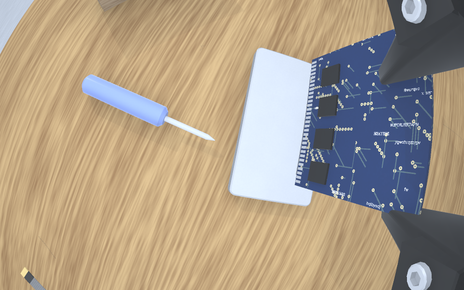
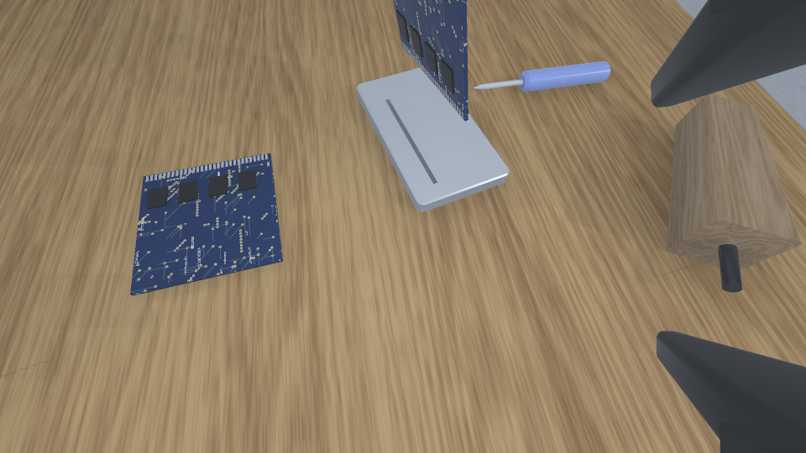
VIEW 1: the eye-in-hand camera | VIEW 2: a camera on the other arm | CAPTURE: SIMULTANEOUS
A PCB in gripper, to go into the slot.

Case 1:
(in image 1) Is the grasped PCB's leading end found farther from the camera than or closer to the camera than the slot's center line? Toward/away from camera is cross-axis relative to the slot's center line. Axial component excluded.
Closer

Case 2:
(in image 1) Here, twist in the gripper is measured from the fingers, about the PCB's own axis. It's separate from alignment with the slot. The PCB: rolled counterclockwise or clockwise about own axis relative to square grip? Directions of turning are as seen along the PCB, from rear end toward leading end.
Clockwise

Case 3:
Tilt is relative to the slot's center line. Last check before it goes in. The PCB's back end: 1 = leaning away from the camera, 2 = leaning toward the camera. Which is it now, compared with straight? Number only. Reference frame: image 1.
1

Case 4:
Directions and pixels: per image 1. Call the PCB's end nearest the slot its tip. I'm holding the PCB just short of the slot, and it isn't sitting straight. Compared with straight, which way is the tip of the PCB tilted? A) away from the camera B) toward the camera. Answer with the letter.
B

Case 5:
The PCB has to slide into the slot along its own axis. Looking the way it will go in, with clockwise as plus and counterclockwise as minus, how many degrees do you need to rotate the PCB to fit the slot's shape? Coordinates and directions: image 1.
+2°

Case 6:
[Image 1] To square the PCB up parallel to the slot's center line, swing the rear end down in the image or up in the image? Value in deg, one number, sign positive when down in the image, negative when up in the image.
-9

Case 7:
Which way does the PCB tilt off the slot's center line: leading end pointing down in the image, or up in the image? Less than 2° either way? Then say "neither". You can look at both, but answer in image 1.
Up

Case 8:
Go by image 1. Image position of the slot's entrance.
[306, 123]

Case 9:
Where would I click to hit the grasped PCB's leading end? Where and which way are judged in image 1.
[306, 120]

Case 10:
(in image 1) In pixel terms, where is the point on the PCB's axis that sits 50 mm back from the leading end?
[398, 113]

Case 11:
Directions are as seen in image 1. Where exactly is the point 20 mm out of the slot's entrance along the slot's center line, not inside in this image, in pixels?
[323, 117]

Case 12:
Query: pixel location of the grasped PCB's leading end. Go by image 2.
[432, 80]

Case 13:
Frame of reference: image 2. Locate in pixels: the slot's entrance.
[409, 137]

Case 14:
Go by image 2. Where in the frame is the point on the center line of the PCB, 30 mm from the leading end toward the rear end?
[424, 18]

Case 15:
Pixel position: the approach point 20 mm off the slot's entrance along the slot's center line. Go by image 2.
[411, 107]

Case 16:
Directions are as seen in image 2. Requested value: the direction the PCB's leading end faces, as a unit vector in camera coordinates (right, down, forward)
[0.19, 0.45, 0.87]

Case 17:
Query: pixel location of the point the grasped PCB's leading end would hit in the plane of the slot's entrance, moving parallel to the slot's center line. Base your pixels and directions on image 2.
[427, 122]

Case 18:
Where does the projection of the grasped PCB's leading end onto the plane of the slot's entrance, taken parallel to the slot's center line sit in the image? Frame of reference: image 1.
[284, 127]
